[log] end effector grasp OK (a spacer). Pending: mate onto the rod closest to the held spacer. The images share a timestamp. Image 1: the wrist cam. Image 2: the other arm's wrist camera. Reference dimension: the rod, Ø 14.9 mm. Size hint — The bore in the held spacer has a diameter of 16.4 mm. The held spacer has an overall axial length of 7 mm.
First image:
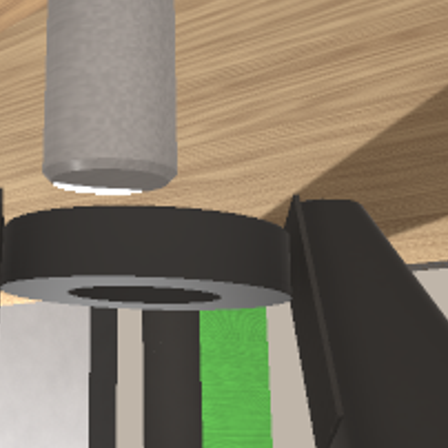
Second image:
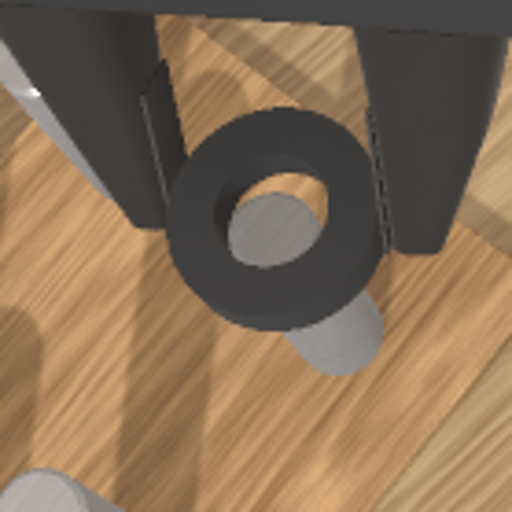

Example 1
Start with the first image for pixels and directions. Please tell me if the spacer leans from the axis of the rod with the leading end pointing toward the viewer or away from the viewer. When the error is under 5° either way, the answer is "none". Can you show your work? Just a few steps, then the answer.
If it were straight, the spacer would be seen about 81° from end-on
It's seen about 80° from end-on
Its rear end leans 81 - 80 = 1° toward the viewer, so its leading end points away from the viewer
Final answer: none
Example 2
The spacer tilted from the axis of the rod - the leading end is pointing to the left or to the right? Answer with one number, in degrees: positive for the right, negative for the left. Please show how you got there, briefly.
Leading end at (145, 232)
10 mm back along its center line: (143, 327)
If it were straight, that would be at (145, 327)
The difference has a component of 2.1 px to the left
At about 9.52 px/mm, that's 2.1 / 9.52 = 0.2 mm
Its rear end leans asin(0.2 / 10) = 1° that way, so its leading end points to the right
Final answer: 1
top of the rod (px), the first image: (109, 182)
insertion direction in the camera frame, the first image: [0.02, -0.94, 0.34]
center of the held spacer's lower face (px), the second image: (284, 227)
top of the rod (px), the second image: (268, 238)
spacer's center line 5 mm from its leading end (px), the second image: (274, 214)
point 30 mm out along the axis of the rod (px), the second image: (206, 154)
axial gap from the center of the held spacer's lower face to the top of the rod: 5.4 mm
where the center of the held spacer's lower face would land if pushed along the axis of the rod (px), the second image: (294, 241)
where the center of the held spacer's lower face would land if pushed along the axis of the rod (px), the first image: (144, 183)
